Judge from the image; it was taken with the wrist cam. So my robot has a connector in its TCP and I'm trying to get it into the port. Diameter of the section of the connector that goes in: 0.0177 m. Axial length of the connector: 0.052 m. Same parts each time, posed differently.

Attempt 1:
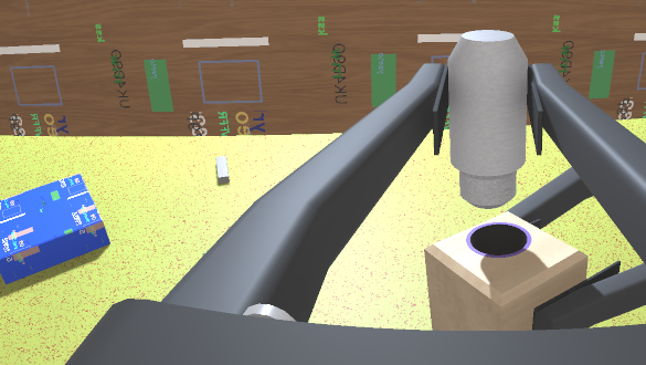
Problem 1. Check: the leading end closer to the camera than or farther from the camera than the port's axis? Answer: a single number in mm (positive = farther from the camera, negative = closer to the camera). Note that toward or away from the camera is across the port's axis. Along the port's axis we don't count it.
3.4
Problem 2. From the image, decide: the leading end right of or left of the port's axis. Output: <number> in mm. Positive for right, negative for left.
-3.2
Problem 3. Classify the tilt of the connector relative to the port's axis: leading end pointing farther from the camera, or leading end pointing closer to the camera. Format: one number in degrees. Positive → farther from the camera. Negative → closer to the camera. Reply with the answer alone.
0
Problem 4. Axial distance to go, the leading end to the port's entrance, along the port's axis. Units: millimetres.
13.1 mm

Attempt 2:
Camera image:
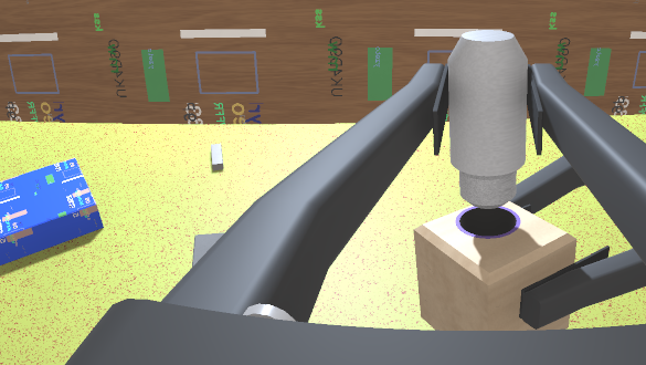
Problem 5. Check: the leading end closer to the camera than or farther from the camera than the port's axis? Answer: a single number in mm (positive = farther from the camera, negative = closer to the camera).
0.0
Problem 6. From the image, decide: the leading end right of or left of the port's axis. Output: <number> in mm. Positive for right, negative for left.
0.0
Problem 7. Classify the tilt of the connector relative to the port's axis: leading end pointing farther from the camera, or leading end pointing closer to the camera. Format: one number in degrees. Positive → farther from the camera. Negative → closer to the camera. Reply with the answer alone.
0
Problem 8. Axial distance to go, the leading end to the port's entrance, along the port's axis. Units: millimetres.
8.1 mm

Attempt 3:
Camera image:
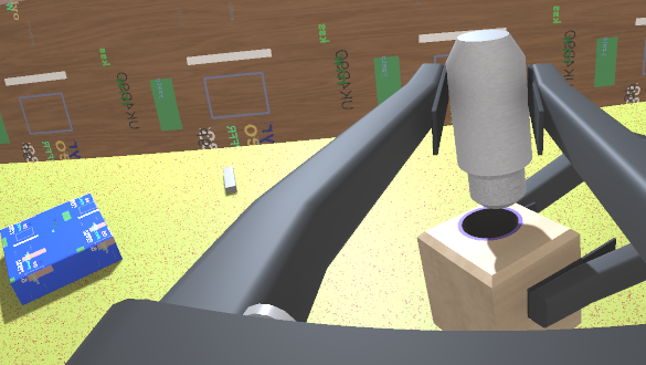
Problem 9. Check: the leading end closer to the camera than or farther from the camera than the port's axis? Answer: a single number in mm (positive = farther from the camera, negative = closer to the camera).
0.5
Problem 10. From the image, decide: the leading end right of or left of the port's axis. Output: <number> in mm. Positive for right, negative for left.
3.5
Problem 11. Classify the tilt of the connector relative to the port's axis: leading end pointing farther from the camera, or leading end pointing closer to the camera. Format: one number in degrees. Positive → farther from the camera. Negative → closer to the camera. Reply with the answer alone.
-1
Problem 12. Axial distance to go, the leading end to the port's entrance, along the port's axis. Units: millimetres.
8.1 mm
